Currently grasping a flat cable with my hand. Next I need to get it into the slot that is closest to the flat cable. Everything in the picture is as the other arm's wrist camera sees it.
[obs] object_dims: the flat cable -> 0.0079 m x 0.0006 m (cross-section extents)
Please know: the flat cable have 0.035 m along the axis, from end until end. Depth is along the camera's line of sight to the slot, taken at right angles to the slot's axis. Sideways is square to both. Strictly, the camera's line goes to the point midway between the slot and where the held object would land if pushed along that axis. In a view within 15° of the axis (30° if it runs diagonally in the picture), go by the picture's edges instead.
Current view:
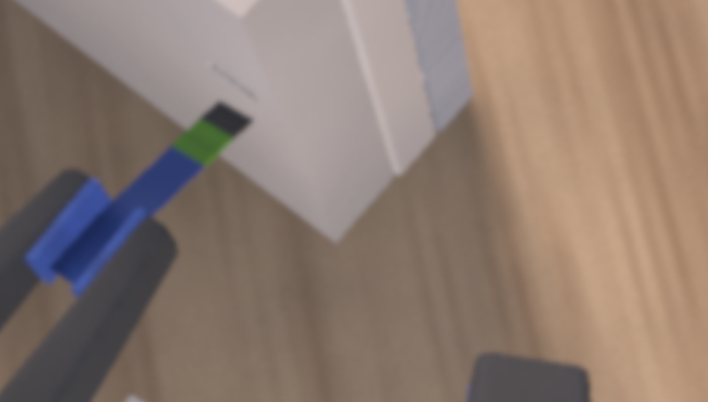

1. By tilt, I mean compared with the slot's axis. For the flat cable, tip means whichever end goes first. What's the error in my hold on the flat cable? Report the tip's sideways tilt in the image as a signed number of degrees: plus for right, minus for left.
3.5°

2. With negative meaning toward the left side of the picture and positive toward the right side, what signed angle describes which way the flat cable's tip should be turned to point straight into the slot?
-3.5°

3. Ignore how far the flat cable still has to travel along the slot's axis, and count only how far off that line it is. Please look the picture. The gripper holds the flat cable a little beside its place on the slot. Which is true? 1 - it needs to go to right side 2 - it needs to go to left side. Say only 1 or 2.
2

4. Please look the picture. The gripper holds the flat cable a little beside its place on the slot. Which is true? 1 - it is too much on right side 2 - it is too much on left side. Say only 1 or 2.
1

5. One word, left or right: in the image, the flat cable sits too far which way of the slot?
right
